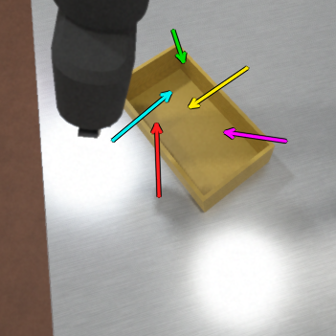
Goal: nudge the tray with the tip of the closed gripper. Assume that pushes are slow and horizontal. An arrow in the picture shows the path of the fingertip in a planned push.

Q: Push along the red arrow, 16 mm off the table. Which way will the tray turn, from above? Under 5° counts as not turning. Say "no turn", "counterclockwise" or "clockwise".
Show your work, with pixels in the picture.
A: The push goes from (159, 196) to (156, 124).
In the picture, it goes mostly up.
The center of mass is at (190, 125).
The push's line passes left of the center of mass.
Pushing up, left of the center of mass, turns it clockwise.
Answer: clockwise
